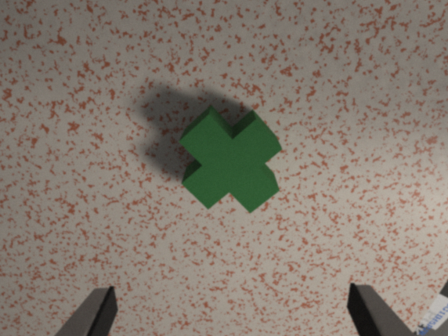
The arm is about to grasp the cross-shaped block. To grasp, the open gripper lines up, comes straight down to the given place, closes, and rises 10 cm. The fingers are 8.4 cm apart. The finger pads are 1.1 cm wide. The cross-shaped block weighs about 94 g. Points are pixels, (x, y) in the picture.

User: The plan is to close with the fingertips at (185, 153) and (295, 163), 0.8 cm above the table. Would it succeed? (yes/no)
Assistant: yes
